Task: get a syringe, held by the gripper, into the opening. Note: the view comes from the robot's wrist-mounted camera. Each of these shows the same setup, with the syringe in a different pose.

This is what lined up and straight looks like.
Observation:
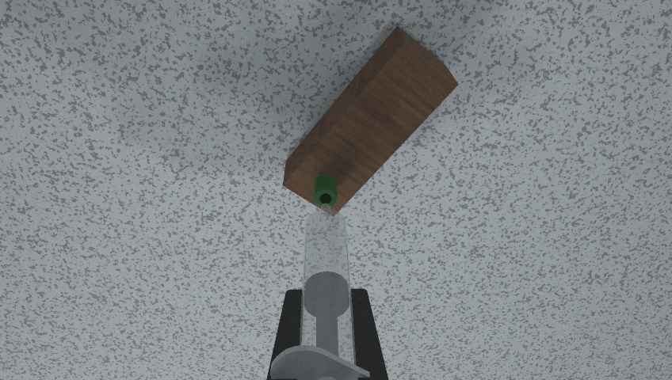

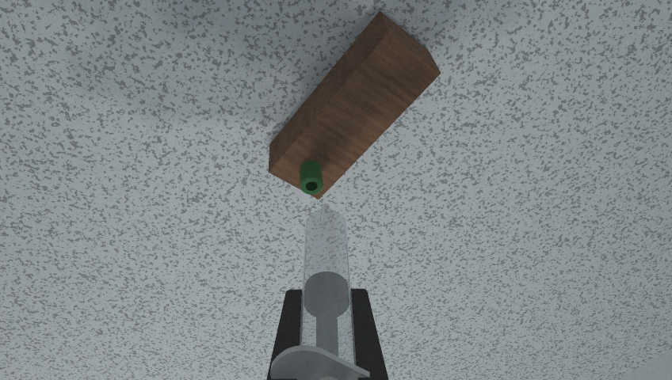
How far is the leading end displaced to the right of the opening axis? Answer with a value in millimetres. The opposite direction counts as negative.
4.7

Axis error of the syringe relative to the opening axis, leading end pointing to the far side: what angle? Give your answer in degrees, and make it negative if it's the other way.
7

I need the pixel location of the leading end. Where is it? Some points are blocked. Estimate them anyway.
(325, 206)

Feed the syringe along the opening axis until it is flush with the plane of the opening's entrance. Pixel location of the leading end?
(323, 186)

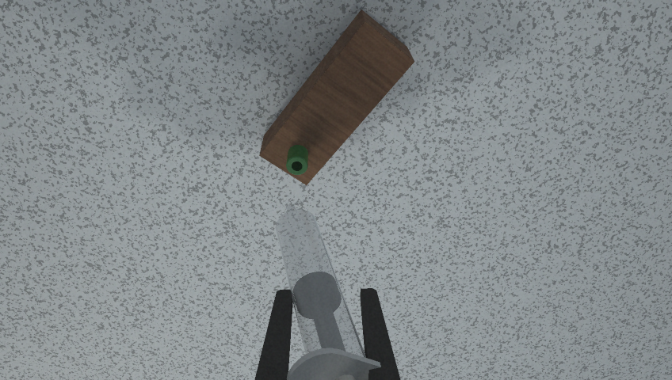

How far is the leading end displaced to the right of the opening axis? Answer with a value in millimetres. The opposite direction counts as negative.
-1.0

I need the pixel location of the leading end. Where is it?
(290, 207)

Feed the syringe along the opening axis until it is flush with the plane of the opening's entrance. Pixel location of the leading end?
(294, 166)

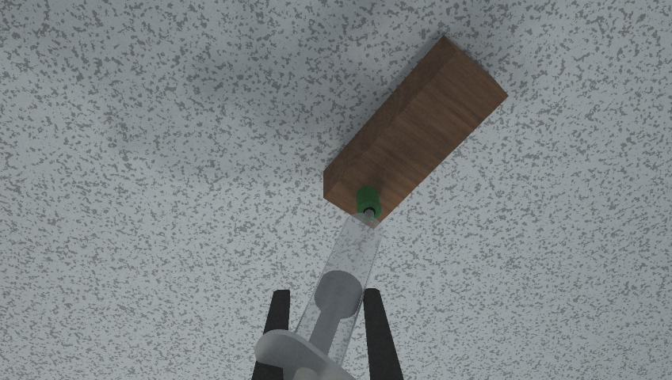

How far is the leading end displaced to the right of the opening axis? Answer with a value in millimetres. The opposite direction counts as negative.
0.1

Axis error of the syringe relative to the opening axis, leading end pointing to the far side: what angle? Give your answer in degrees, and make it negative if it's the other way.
5

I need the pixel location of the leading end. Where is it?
(369, 213)

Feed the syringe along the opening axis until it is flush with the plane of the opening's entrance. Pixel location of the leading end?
(369, 212)

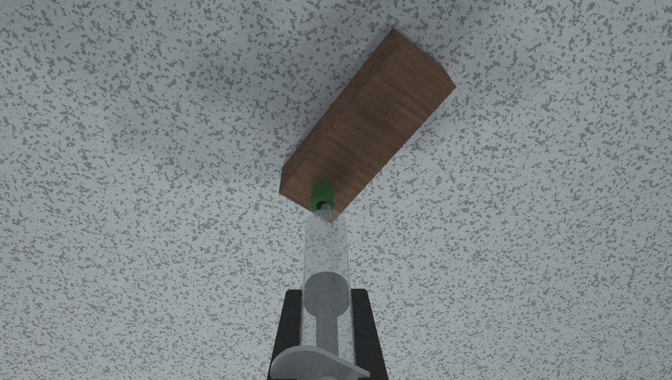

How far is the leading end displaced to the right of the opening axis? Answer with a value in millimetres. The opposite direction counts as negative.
1.3

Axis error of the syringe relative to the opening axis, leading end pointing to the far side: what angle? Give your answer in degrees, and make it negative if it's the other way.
0

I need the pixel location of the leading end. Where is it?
(325, 206)

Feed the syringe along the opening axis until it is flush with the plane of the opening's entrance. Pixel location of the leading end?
(325, 206)

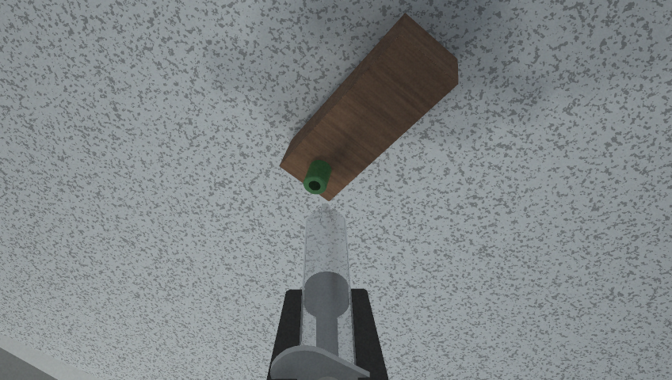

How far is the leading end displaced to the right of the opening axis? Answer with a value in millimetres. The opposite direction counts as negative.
6.4

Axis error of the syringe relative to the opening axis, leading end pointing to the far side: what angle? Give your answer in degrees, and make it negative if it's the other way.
9

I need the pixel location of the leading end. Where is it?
(325, 206)

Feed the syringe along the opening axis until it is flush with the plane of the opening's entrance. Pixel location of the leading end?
(329, 193)

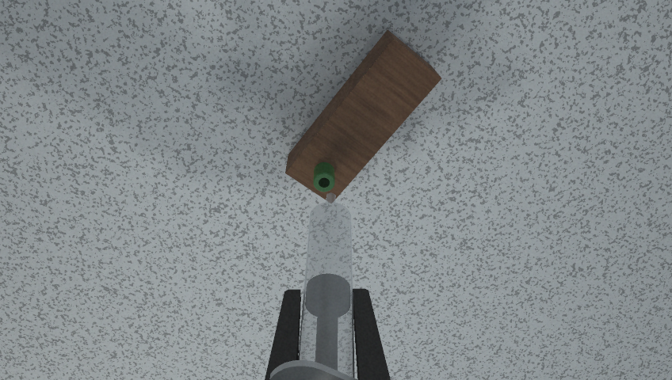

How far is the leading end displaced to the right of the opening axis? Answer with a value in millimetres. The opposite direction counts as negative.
2.6

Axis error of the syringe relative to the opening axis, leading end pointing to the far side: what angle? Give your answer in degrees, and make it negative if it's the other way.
-11

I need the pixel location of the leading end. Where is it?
(331, 196)

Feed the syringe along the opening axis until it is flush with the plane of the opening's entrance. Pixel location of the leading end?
(330, 165)

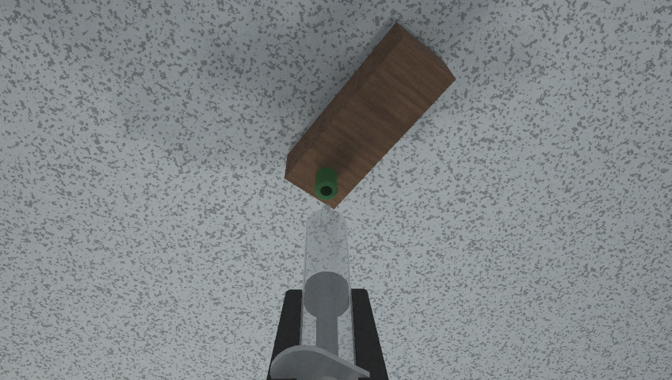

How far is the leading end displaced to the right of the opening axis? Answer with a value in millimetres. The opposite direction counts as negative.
-0.1

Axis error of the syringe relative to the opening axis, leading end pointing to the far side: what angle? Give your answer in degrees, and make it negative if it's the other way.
0

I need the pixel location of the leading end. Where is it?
(326, 207)

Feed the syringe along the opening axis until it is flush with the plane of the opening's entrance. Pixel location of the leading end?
(326, 191)
